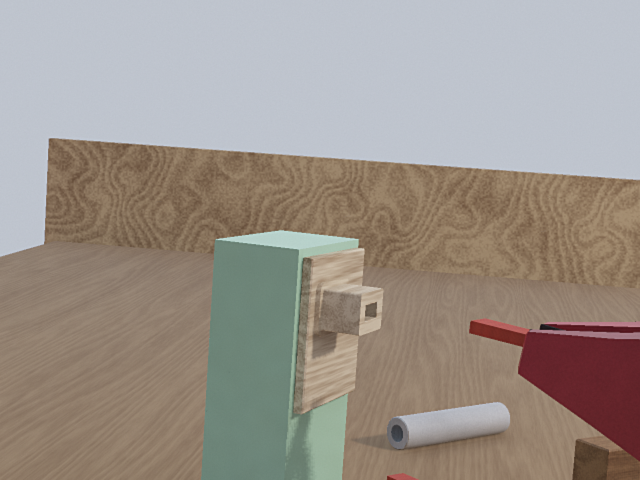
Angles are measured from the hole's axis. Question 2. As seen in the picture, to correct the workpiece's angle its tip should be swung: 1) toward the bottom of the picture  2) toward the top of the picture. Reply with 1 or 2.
1

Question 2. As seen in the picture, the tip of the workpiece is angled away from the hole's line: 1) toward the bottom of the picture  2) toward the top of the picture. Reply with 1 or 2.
2

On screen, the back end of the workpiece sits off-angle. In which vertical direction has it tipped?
Down

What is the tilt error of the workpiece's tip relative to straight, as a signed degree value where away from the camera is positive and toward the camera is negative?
+11°

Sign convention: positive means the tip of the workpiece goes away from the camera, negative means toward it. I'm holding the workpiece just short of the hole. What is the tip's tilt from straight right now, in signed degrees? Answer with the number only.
11

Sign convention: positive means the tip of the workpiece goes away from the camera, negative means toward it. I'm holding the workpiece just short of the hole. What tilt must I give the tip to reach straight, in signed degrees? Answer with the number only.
-11

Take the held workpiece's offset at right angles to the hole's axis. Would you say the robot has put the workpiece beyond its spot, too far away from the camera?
Yes

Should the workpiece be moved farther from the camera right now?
No

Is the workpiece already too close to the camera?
No
